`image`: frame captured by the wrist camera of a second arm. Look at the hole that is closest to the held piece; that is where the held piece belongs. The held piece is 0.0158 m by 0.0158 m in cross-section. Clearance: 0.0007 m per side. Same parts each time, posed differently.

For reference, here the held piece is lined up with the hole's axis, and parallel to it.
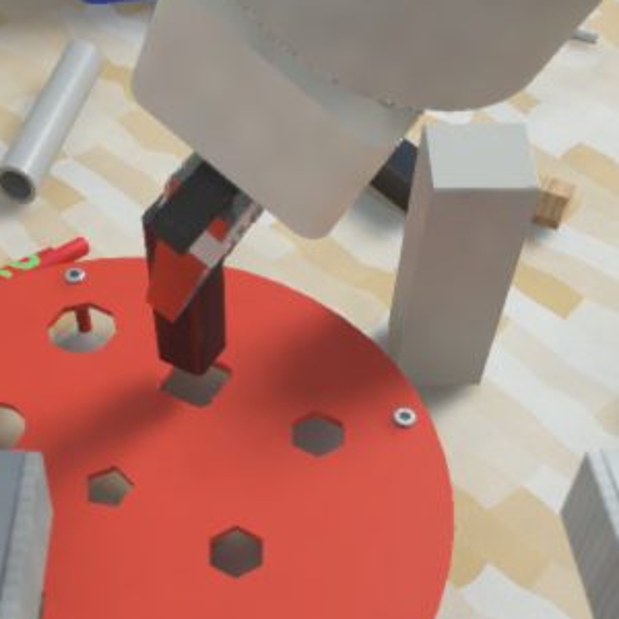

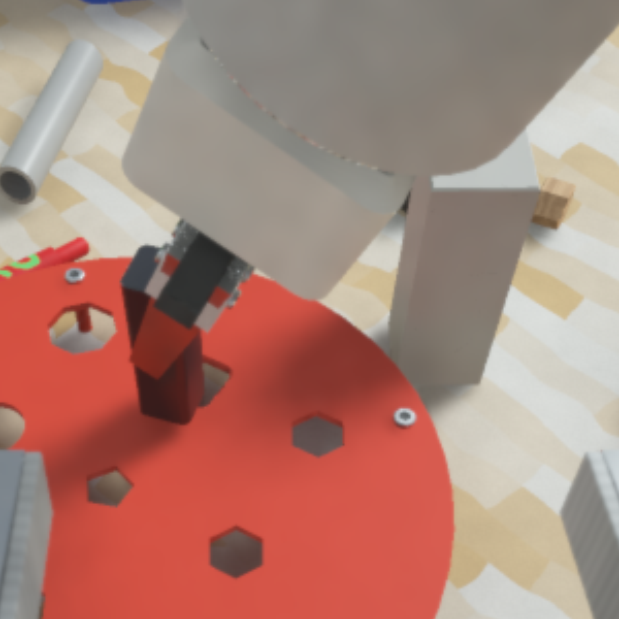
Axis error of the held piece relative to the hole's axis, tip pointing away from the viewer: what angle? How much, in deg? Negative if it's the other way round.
0

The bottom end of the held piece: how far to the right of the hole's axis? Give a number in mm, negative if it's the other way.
-7

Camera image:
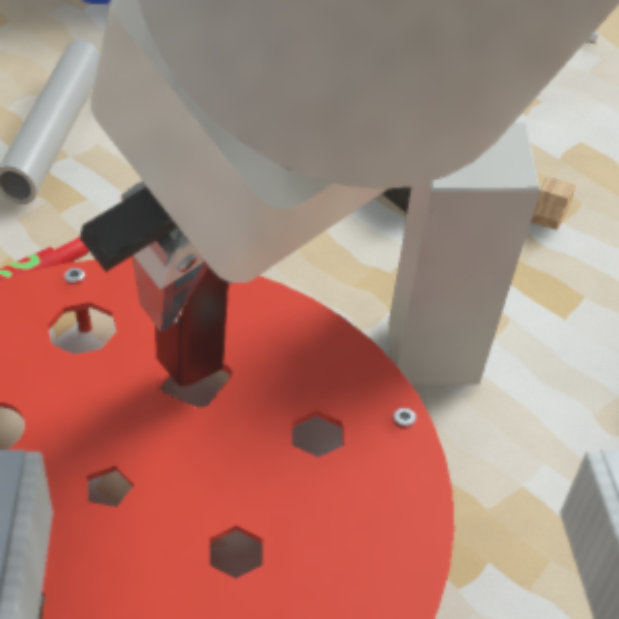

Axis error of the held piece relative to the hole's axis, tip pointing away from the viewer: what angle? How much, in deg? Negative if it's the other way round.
+1

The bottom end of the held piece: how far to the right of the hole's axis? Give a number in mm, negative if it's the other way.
-1

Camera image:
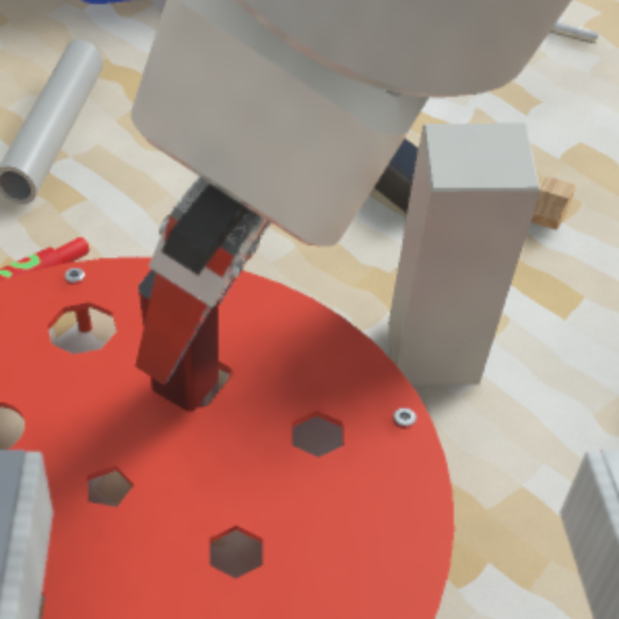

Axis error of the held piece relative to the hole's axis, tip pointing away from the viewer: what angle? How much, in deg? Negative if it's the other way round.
+12

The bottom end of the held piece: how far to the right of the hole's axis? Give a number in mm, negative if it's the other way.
-3

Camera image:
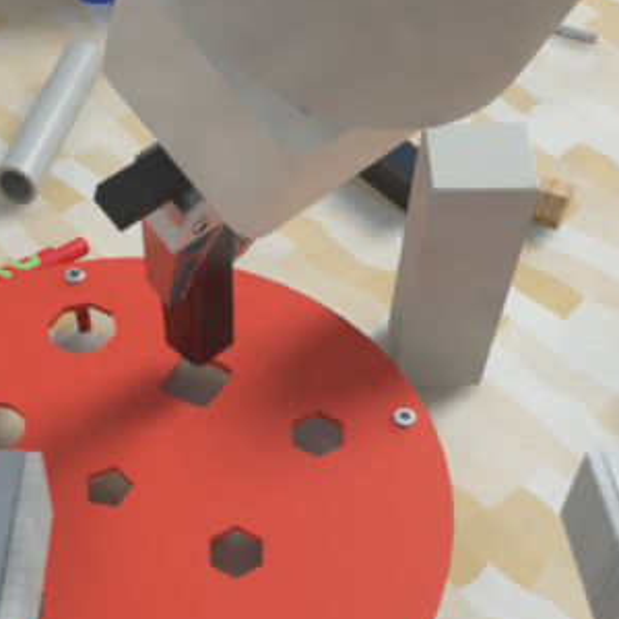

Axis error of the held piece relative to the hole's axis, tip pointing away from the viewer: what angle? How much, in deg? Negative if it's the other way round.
-1

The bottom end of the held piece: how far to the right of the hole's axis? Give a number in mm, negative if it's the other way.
+2
